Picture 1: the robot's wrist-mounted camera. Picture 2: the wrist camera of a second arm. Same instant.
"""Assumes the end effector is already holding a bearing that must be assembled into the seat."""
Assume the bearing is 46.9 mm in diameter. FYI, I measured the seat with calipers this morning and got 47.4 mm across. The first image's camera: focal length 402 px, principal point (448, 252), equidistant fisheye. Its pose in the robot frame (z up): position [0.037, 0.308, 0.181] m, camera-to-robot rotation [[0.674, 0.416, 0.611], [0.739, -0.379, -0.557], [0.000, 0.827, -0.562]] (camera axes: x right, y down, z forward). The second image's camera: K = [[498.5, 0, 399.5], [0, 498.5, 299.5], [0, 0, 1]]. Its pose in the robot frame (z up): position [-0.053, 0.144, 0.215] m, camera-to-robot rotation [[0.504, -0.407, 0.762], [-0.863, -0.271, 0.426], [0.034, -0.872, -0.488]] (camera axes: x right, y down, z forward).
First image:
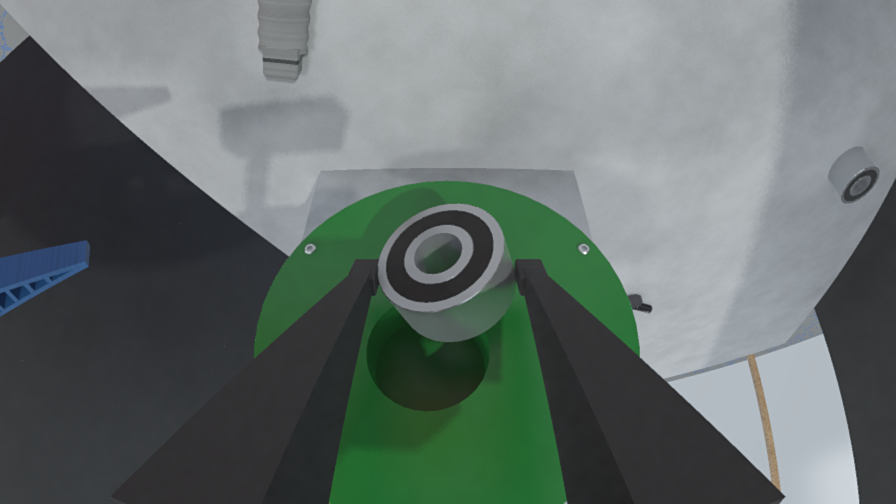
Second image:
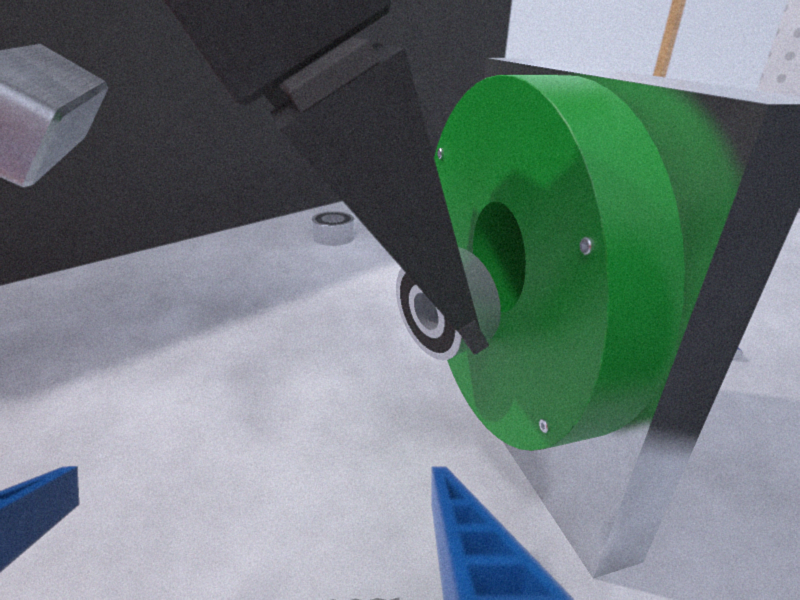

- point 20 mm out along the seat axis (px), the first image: (424, 330)

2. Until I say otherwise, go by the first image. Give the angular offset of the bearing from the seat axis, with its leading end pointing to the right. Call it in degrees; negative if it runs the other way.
18

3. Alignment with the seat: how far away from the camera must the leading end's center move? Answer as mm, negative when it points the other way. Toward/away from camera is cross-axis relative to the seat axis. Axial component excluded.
-23.2

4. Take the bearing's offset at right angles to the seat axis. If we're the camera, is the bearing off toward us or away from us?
away from us
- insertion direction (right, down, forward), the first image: [0.00, 0.56, 0.83]
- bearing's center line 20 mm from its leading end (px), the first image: (440, 257)
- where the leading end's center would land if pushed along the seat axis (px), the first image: (456, 296)
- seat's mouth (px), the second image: (496, 257)
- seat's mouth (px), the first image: (427, 350)
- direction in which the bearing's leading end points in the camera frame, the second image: [0.81, -0.32, 0.49]

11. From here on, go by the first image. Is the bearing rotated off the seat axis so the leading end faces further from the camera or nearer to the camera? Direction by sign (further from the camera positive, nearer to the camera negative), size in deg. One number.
-5

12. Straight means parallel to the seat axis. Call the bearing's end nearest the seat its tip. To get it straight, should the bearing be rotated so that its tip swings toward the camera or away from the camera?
Away from the camera
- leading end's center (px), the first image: (457, 287)

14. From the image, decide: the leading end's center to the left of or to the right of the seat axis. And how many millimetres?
right, 12.1 mm

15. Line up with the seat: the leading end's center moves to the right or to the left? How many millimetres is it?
left, 12.1 mm
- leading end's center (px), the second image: (464, 295)
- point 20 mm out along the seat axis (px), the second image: (453, 261)
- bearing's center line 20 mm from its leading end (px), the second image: (430, 309)
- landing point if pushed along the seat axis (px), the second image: (479, 293)

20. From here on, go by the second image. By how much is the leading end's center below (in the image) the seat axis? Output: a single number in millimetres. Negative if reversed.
15.2
